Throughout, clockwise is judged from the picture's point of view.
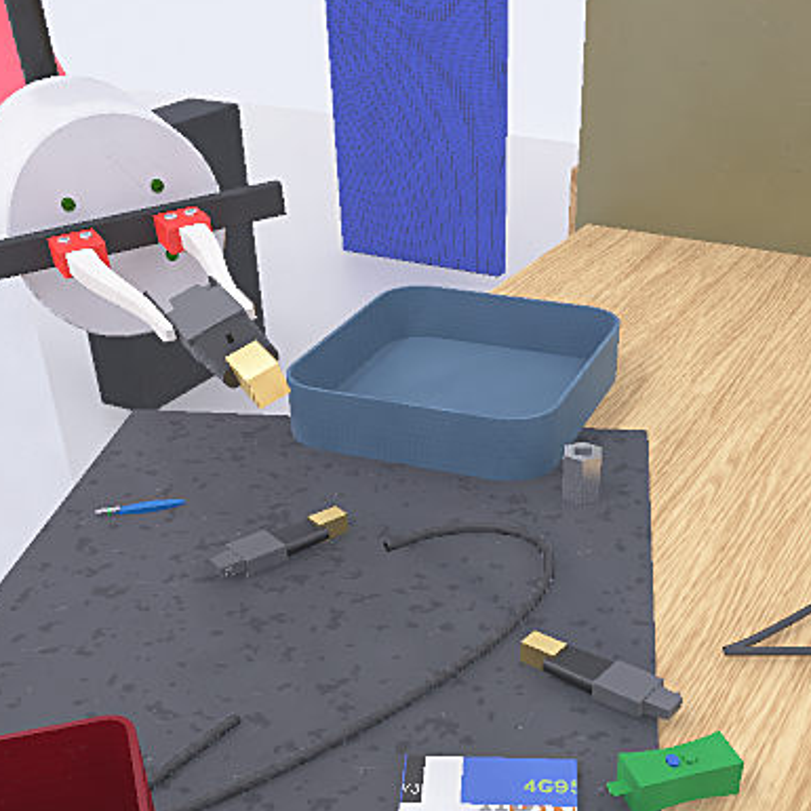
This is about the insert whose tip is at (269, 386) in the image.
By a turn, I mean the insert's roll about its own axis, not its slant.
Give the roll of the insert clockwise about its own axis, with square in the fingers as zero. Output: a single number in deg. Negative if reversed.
-15.4

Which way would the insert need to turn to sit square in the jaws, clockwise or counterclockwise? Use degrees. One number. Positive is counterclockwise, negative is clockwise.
-15.4
